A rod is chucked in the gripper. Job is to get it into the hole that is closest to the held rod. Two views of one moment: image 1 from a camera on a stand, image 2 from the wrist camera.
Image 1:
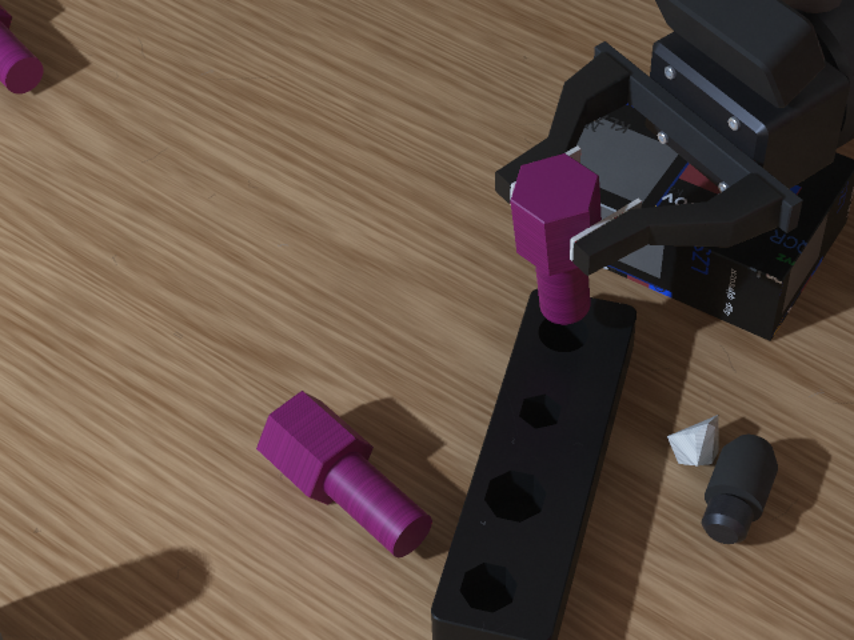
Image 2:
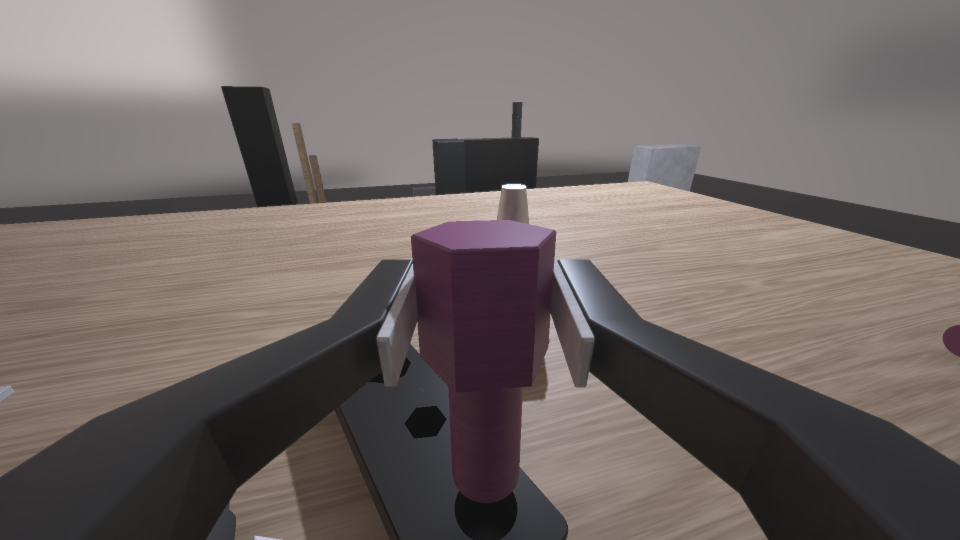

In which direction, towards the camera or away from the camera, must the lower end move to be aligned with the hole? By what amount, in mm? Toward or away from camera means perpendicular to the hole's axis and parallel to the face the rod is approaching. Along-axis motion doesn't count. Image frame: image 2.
0.0 mm
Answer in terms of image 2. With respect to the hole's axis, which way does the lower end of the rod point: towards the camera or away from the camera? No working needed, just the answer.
towards
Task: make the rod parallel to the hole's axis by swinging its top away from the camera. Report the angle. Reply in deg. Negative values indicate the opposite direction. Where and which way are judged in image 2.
-6
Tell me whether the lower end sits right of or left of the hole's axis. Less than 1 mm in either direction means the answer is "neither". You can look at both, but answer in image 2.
neither
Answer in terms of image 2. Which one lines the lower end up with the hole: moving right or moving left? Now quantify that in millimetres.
0.0 mm
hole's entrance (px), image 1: (563, 332)
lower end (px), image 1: (565, 303)
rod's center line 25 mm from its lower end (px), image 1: (561, 264)
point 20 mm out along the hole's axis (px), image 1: (565, 299)
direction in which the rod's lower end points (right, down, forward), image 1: [0.12, 0.57, 0.81]
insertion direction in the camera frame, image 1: [0.03, 0.63, 0.77]
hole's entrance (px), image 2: (485, 505)
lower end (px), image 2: (485, 469)
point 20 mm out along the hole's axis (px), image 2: (485, 464)
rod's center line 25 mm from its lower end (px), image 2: (485, 399)
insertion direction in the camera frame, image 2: [0.01, 0.90, 0.43]
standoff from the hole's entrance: 17.6 mm
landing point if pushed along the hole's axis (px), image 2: (485, 505)
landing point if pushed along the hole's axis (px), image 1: (563, 332)
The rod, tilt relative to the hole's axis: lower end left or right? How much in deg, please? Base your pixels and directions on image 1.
5° right
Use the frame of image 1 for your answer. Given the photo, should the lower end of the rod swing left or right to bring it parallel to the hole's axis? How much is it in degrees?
5° left
